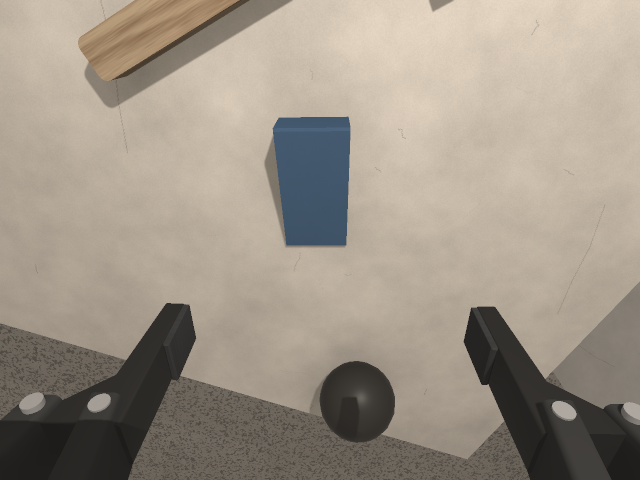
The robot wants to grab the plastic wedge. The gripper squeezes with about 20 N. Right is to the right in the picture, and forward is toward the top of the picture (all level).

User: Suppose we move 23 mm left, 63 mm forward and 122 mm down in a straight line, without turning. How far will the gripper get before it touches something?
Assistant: All the way
